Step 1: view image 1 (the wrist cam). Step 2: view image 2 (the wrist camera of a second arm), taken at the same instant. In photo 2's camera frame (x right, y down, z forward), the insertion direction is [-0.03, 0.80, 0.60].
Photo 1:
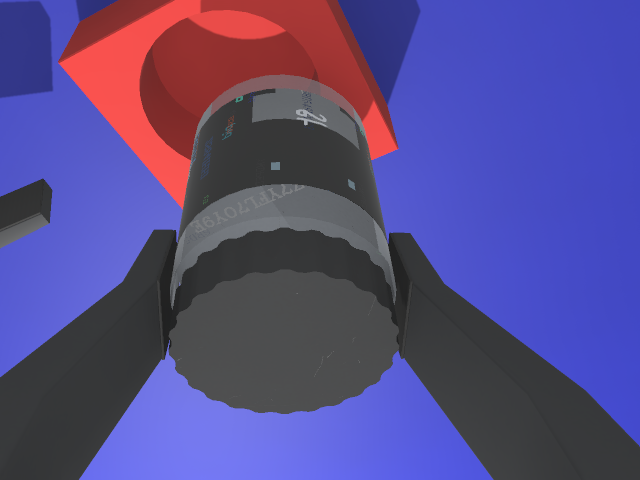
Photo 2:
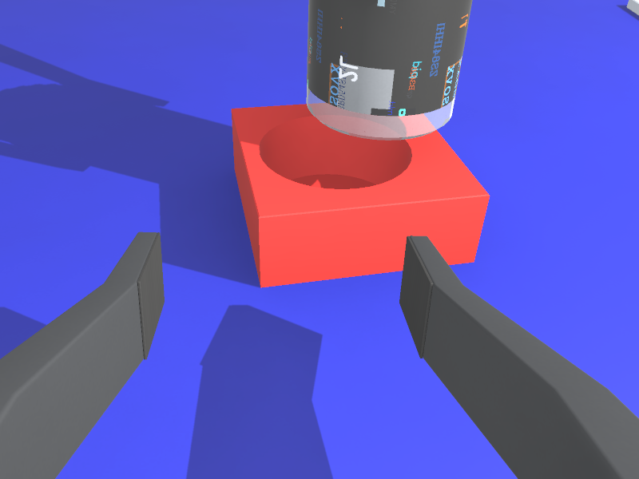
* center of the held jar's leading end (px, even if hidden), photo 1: (281, 149)
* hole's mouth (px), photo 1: (231, 98)
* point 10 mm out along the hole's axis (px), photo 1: (229, 115)
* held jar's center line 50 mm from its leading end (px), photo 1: (283, 264)
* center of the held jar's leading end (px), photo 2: (378, 108)
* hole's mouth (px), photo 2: (335, 148)
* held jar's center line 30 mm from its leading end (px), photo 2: (386, 25)
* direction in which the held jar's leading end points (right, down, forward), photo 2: [-0.03, 0.80, 0.60]
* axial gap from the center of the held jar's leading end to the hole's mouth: 10.4 mm
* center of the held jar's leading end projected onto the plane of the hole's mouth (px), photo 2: (375, 134)
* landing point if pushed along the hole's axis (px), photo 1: (281, 130)
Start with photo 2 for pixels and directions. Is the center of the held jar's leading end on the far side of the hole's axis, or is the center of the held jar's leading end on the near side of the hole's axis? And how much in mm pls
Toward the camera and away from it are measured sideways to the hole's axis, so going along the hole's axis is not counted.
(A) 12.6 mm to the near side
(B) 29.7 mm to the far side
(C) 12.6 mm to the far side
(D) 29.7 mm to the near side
C
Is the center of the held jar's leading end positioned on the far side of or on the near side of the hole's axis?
far side
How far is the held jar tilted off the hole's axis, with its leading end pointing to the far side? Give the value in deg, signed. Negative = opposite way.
0
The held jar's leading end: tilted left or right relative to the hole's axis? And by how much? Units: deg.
0°
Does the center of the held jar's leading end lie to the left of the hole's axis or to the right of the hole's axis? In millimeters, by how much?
right, 14.3 mm
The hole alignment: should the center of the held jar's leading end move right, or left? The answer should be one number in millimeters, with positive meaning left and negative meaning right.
14.3
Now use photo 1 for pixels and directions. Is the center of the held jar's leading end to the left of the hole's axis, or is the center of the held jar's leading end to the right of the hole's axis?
right
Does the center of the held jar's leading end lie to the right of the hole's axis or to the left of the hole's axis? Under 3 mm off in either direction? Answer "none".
right
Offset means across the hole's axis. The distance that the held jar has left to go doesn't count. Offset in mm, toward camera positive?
-10.8 mm
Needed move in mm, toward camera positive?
10.8 mm
